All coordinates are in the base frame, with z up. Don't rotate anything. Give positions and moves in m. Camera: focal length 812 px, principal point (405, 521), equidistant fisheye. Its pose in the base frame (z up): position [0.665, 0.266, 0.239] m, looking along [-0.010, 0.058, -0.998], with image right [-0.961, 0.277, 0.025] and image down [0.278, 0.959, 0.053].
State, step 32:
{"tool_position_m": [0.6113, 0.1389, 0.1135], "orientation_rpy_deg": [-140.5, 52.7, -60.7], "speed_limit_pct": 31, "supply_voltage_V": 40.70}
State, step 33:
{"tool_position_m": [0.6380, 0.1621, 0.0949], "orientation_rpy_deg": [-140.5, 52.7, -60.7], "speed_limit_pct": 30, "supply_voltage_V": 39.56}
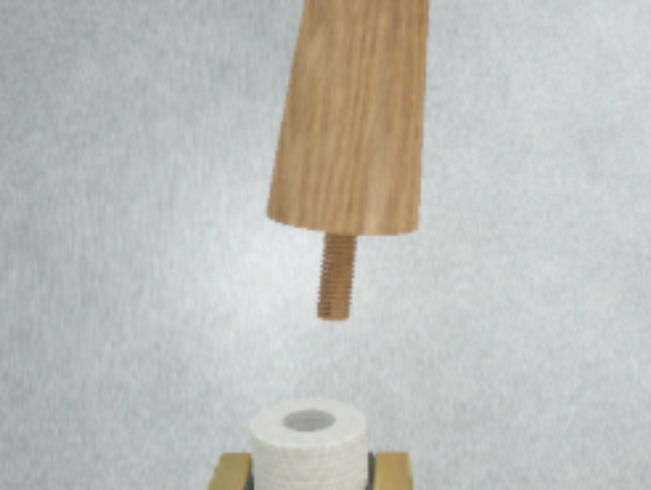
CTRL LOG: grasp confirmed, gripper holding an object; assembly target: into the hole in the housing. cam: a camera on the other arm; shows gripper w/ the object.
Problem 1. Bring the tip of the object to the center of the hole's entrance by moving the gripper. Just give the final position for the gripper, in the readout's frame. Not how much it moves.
[0.6461, 0.1883, 0.1454]

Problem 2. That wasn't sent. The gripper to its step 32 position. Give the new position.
[0.6113, 0.1389, 0.1135]
